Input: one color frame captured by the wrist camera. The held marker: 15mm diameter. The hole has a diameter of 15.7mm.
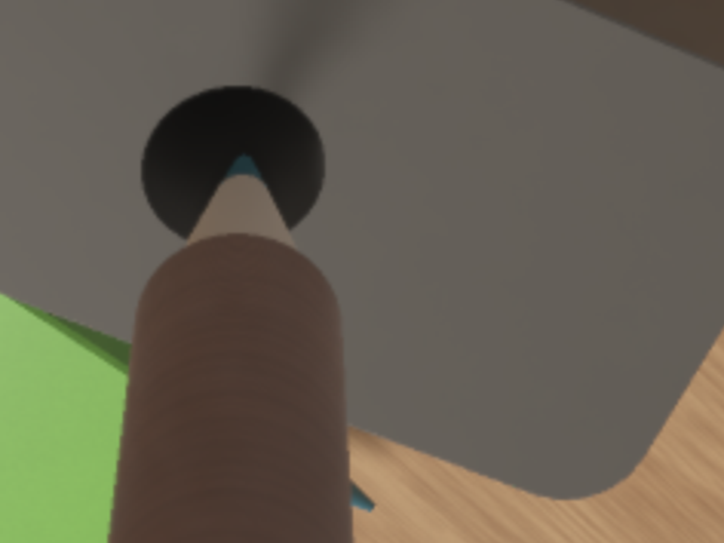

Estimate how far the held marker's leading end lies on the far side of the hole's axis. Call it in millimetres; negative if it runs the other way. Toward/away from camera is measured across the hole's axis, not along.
-1.2

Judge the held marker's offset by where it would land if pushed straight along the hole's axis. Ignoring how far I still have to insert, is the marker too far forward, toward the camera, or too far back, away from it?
It's too far forward.

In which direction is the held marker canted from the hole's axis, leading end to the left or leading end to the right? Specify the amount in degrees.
Right, 4.1 degrees

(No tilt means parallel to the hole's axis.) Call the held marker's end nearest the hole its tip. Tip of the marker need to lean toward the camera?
Yes

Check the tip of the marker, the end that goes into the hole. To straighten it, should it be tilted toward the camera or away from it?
Toward the camera

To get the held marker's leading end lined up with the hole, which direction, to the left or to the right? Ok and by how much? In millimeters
Left, 0.9 mm

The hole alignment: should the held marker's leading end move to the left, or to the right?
Left

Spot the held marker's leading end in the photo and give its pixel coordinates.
(244, 163)

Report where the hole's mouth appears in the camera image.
(233, 168)

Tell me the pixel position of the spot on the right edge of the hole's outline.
(325, 155)

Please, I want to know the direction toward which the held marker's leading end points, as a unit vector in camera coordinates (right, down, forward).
[0.01, -0.24, 0.97]

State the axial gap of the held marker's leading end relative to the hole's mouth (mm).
1.5 mm

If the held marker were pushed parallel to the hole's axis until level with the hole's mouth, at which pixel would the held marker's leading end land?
(242, 155)

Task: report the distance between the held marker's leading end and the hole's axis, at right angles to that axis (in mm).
1.5 mm
